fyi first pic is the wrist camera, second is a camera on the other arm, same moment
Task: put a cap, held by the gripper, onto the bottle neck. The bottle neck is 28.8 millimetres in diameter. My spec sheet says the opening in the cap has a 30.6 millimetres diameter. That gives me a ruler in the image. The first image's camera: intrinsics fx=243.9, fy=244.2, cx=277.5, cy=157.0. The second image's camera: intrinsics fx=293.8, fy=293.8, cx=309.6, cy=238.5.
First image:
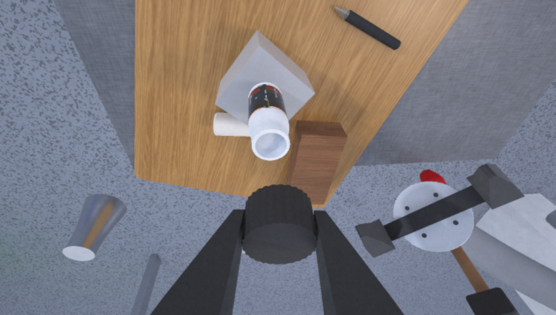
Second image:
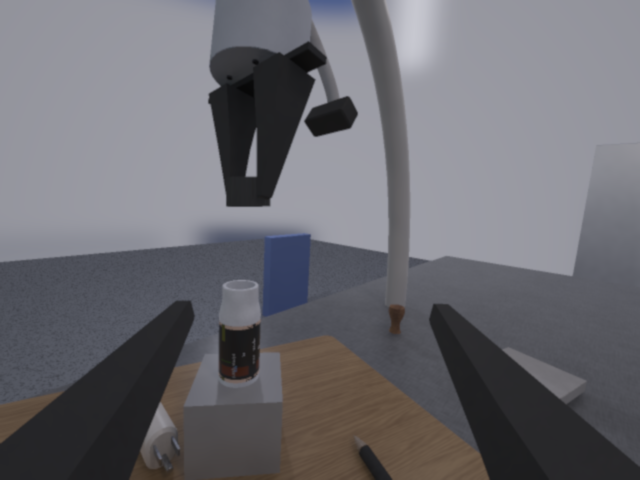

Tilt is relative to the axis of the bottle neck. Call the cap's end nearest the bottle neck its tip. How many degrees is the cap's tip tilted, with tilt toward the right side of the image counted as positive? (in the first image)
3.6°
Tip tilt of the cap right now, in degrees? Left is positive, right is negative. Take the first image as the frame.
-3.6°
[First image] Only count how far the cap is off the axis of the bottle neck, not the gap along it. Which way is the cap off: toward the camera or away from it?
Toward the camera, 7 mm.
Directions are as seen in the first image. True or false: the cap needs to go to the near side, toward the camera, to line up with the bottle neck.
False
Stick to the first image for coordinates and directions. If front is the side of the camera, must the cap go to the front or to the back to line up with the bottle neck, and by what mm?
To the back, 7 mm.
